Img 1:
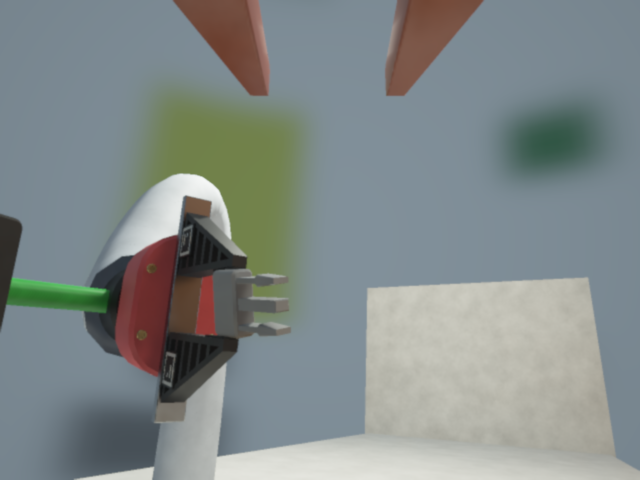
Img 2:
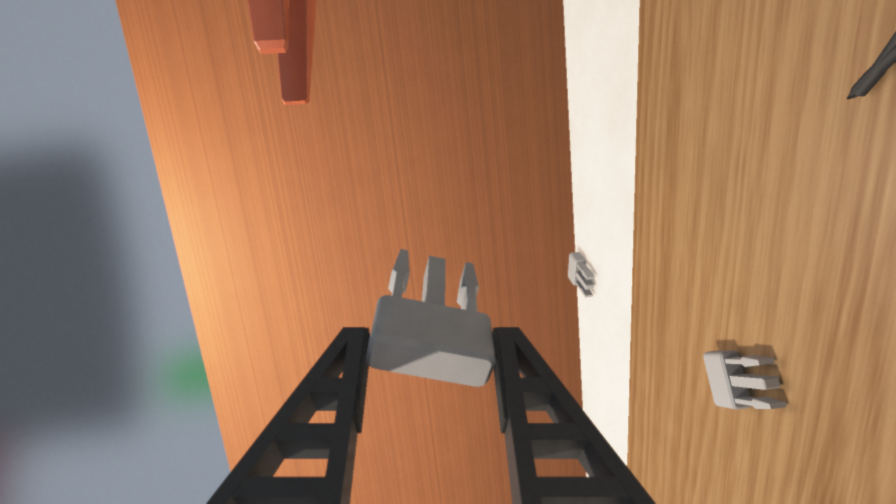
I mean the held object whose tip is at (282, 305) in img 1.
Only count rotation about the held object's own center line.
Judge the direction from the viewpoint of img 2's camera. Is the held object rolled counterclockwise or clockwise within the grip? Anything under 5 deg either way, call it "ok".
clockwise

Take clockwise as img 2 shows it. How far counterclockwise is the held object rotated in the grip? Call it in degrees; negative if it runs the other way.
-12

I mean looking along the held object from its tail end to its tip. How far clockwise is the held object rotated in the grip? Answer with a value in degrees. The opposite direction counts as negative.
12
